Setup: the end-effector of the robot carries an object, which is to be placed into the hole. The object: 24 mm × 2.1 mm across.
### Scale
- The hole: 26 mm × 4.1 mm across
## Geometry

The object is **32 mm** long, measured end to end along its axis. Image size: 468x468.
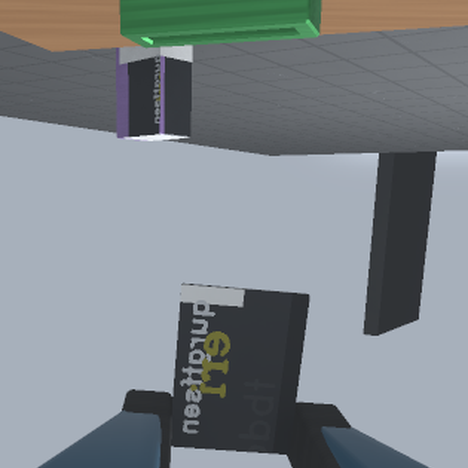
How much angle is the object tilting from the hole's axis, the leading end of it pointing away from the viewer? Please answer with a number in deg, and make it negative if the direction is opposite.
-0.3
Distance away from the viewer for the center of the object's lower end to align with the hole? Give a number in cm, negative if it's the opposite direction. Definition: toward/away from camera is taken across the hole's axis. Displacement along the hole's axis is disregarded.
-0.10
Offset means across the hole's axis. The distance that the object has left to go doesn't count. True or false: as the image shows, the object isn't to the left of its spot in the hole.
True
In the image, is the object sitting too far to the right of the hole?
Yes
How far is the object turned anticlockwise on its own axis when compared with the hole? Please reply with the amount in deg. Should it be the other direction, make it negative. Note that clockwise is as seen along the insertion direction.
-21.6
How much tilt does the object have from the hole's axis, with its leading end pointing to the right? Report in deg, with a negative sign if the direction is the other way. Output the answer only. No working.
3.8
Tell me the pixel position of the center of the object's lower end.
(245, 289)
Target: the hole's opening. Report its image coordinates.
(219, 36)
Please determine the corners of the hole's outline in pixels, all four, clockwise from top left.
(143, 38), (292, 28), (297, 34), (153, 43)
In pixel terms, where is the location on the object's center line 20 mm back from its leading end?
(234, 391)
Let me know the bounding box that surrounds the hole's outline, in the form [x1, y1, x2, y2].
[143, 28, 297, 43]
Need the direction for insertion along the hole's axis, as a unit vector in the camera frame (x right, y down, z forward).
[0.02, -0.96, -0.27]
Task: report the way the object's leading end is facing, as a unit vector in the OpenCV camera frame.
[0.09, -0.96, -0.28]
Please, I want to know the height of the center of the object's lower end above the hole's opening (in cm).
4.23 cm
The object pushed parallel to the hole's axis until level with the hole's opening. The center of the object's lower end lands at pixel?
(255, 38)
